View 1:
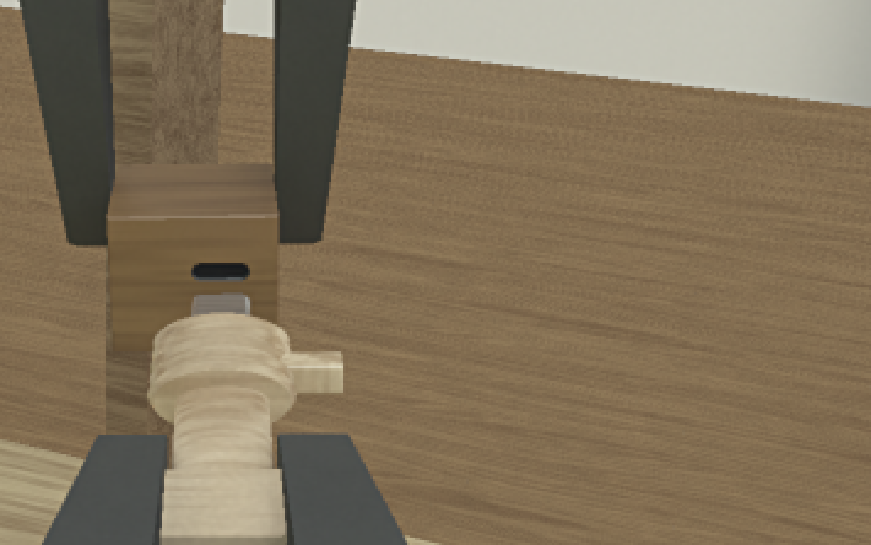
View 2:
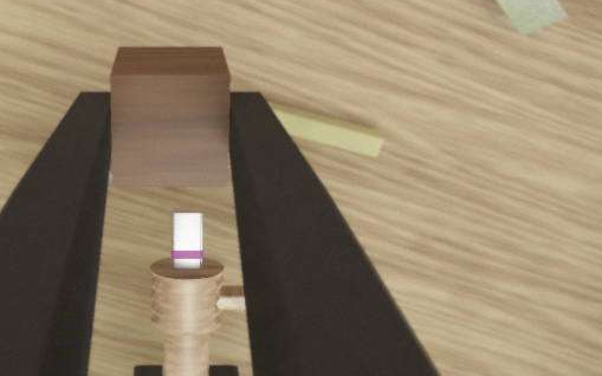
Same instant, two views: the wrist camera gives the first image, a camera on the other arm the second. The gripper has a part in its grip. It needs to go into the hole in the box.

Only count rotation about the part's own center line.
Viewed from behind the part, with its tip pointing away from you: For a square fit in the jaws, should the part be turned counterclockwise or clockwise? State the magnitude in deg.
0.0 degrees
